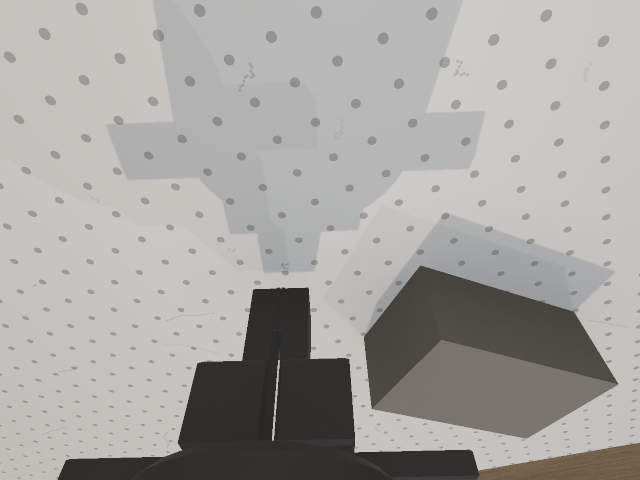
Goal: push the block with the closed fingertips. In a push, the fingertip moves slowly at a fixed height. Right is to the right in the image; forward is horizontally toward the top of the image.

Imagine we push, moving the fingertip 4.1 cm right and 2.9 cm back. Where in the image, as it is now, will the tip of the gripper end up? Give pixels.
(397, 352)

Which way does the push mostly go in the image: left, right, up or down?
right

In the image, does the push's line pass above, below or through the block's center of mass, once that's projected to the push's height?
Below it

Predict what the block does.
It slides, and turns counterclockwise by about 15° (seen from above).
